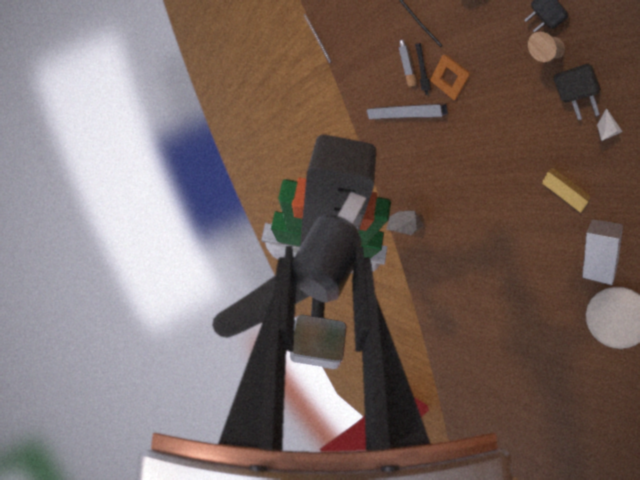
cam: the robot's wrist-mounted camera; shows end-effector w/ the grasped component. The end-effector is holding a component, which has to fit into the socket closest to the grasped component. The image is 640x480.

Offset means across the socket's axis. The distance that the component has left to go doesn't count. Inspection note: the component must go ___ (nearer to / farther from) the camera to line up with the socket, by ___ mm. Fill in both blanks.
Farther from, 1.6 mm
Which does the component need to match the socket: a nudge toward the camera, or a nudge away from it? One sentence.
It needs a nudge away from the camera.
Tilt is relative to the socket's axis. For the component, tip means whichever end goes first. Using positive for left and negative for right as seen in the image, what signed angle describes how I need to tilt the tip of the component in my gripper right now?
18°
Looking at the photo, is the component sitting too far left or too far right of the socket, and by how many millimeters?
Too far right, 5.7 mm
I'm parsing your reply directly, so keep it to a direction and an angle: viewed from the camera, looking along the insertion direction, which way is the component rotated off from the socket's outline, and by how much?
counterclockwise 7°
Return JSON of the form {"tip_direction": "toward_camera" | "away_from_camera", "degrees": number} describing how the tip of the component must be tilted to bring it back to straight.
{"tip_direction": "away_from_camera", "degrees": 9}
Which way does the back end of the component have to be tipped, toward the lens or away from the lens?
Toward the lens
